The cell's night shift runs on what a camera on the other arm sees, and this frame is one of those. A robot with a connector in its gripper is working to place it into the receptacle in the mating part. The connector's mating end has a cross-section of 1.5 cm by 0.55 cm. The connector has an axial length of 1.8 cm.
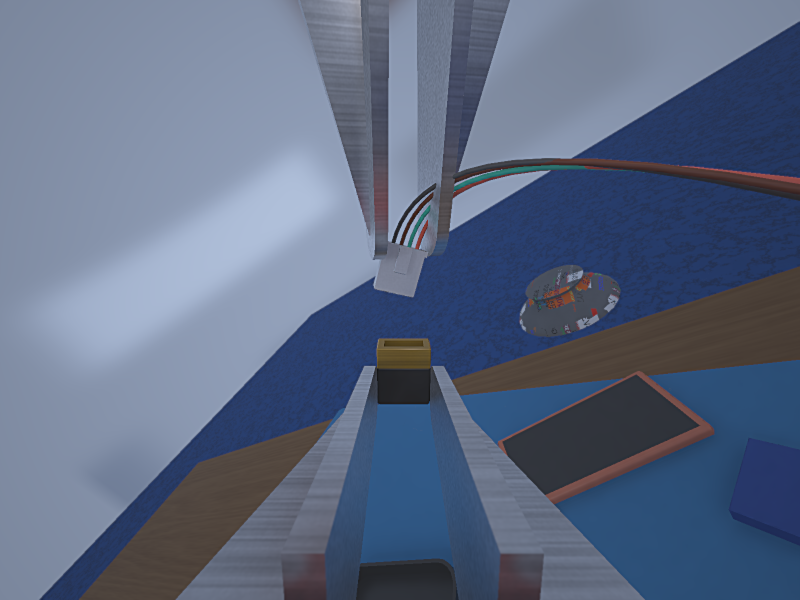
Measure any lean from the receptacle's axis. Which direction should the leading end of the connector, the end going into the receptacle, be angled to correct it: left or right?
right

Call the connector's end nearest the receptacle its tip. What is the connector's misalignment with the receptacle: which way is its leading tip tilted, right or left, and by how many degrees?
Left, 14.7 degrees

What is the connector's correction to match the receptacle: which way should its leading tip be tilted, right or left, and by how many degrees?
Right, 14.7 degrees

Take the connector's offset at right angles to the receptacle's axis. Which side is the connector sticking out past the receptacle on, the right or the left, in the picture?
left
